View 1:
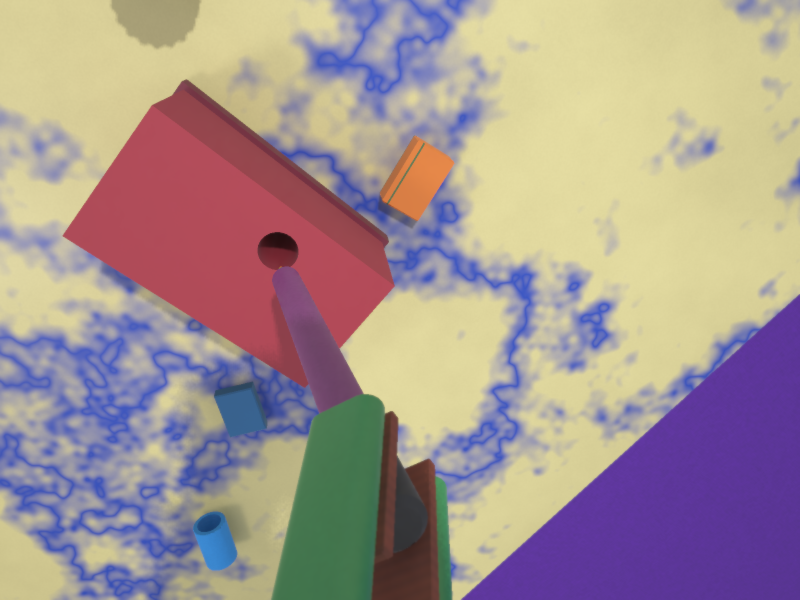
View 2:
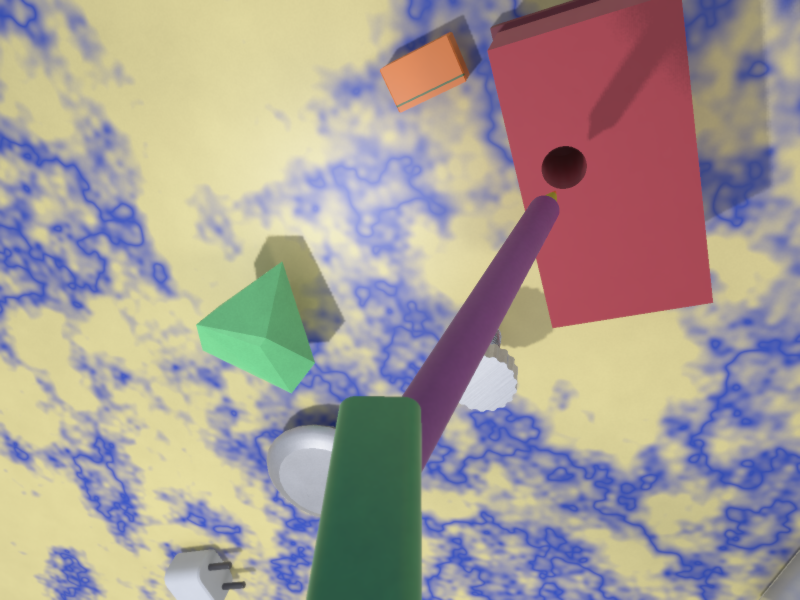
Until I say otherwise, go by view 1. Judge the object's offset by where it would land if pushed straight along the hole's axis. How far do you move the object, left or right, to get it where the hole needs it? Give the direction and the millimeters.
1.7 mm left
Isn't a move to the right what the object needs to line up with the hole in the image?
No
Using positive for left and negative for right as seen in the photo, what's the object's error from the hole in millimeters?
-1.7 mm
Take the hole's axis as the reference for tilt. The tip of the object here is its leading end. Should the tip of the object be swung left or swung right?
It should be swung right.
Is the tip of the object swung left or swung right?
It's swung left.
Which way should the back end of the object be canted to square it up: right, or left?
It should be canted left.
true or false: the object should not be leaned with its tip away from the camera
true
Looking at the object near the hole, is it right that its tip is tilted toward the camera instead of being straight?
No
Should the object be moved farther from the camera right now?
Yes
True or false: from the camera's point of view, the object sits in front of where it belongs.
True
